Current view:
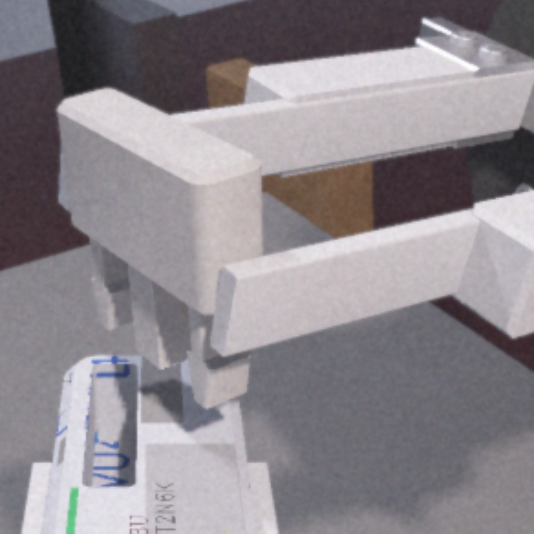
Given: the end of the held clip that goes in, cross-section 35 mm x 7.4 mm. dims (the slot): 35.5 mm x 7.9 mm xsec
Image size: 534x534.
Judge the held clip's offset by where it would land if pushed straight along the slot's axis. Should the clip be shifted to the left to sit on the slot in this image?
Yes
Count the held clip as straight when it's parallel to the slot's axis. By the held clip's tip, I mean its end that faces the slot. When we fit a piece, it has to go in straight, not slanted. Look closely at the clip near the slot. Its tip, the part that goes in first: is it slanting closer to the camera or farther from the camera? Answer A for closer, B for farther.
B
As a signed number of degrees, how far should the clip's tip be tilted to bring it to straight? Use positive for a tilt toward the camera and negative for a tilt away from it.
+2°
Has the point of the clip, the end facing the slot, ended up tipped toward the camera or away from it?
Away from it
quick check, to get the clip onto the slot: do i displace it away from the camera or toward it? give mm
toward the camera, 3 mm
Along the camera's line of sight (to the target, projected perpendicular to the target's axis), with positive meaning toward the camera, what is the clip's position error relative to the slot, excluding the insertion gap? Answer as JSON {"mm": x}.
{"mm": -3}
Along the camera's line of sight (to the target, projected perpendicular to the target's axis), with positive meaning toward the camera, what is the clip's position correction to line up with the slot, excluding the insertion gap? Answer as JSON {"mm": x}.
{"mm": 3}
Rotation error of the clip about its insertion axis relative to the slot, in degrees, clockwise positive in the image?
-31
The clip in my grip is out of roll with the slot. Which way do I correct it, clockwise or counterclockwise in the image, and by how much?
Clockwise, by 31°.
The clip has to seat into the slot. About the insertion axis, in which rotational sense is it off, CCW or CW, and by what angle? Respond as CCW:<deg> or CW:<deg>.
CCW:31
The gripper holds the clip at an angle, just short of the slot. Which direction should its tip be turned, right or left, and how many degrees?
Left, 5 degrees
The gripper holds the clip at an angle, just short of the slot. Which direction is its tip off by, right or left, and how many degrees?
Right, 5 degrees
